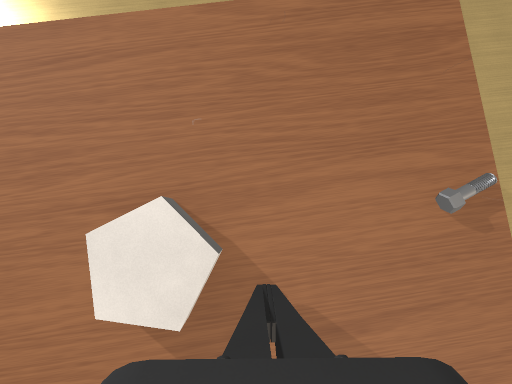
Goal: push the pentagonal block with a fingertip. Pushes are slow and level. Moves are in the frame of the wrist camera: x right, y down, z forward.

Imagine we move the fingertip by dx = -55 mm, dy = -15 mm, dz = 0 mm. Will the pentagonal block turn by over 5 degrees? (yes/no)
no
